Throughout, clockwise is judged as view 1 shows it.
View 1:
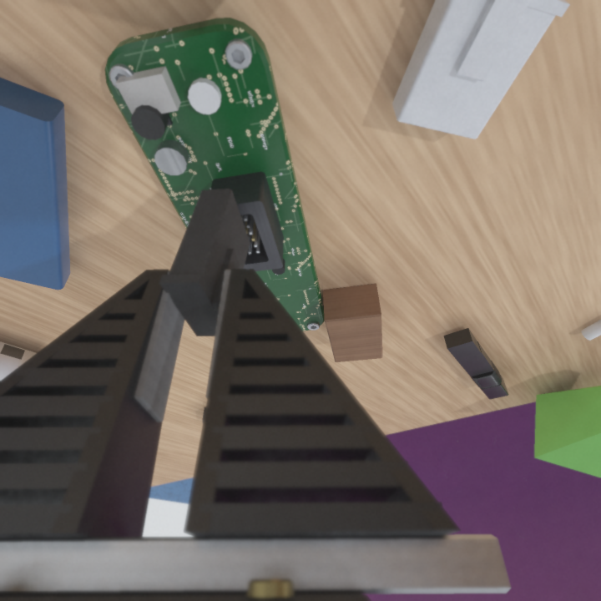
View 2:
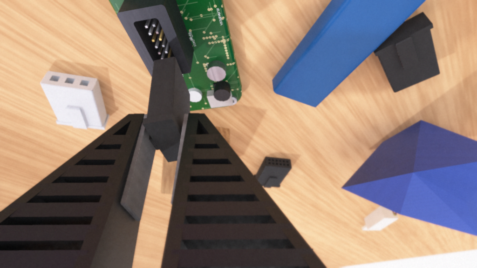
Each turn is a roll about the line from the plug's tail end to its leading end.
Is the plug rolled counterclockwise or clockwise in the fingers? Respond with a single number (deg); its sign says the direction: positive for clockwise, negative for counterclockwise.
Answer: -8
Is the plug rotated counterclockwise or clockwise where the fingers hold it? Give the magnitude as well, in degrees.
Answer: 8 deg counterclockwise
